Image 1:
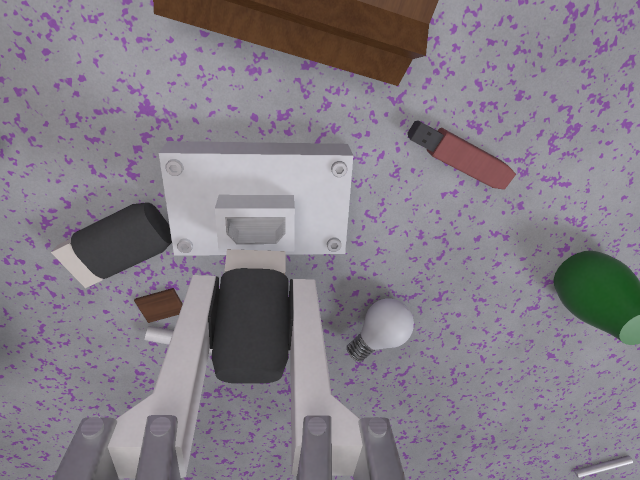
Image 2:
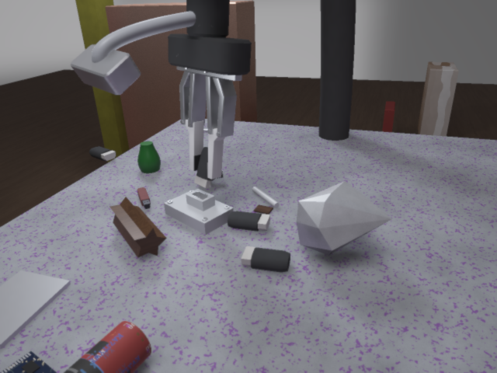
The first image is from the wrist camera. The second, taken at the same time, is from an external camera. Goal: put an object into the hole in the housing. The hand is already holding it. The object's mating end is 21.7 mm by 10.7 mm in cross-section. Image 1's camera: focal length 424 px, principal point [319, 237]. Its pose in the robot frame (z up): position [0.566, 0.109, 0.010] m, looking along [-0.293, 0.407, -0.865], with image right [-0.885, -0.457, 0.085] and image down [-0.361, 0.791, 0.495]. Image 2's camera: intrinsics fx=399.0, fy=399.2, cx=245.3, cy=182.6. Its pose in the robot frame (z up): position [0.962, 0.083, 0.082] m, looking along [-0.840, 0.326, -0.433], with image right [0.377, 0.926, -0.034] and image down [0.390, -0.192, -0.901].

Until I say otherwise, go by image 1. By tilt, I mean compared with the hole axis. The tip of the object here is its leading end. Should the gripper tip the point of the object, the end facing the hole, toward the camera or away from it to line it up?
Away from it

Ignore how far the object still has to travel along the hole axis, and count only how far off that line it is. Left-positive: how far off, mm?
-1 mm

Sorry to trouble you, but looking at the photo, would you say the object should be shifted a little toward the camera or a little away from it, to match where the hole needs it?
toward

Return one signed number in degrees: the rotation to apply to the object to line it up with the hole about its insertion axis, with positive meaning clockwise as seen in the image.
-3

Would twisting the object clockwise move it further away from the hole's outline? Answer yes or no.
Yes
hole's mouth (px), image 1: [255, 230]
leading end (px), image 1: [256, 258]
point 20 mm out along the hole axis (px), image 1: [253, 257]
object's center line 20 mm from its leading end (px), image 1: [253, 304]
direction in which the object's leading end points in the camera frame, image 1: [-0.04, -0.78, 0.62]
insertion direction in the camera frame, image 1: [-0.09, -0.49, 0.86]
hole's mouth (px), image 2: [200, 195]
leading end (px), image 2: [203, 185]
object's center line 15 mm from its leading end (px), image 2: [205, 173]
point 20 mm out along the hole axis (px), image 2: [198, 180]
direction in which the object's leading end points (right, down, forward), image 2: [-0.24, 0.96, 0.17]
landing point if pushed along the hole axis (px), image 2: [203, 193]
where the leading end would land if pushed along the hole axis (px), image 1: [257, 244]
